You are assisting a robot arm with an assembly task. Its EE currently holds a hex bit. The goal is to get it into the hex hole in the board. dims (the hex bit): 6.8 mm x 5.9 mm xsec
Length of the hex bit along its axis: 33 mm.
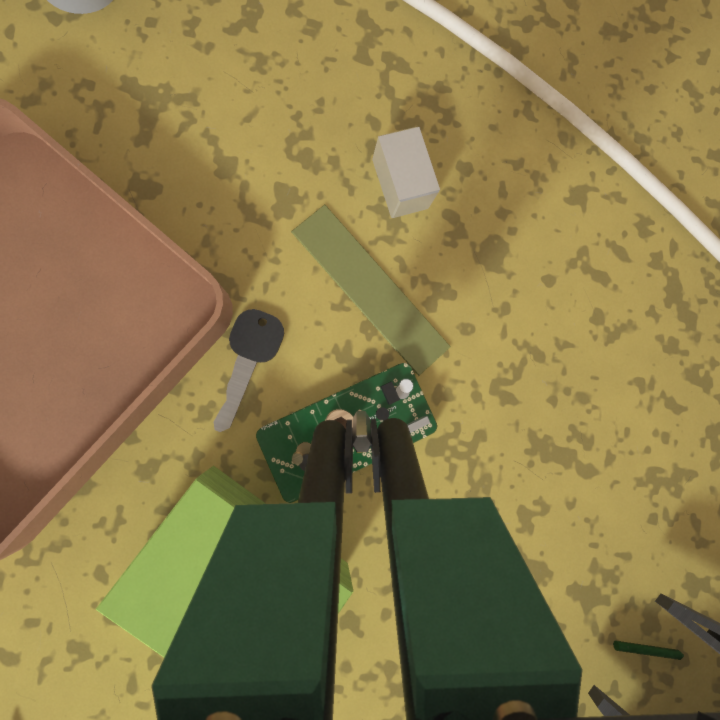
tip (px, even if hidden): [361, 418]
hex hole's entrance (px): [340, 425]
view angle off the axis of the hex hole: 5°
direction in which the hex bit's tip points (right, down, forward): [-0.02, -0.11, 0.99]
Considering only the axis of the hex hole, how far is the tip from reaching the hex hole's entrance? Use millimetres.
Can't tell exactly from nearly end-on: roughly 0 to 18 mm. A side view would settle it.
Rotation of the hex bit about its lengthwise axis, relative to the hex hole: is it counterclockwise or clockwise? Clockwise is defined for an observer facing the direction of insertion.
clockwise
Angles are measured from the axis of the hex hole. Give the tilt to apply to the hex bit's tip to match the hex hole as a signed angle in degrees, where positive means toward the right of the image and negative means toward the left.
-6°
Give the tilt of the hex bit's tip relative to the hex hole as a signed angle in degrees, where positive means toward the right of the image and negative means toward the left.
+6°
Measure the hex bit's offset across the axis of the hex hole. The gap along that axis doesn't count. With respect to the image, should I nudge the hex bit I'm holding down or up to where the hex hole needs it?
down
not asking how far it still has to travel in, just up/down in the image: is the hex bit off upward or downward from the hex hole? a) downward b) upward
b
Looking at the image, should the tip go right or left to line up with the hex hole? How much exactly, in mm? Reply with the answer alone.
8 mm left
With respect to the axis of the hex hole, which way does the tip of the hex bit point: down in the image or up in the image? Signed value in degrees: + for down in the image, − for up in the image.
-12
